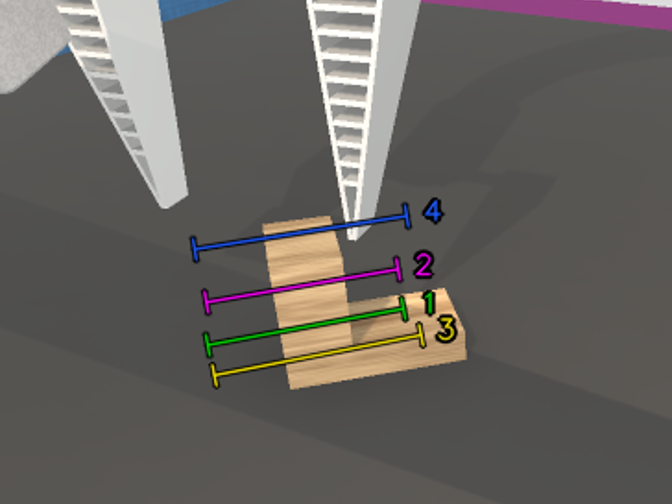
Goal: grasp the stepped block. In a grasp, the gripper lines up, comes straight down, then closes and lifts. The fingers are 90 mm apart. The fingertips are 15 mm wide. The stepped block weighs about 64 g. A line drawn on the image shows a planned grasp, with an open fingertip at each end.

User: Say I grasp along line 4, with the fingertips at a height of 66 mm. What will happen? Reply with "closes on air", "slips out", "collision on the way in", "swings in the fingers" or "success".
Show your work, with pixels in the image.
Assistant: Open fingertips: (194, 249) and (406, 215)
Way in: clear.
Between the pads: nothing. They close 4 mm short of it.
Answer: closes on air
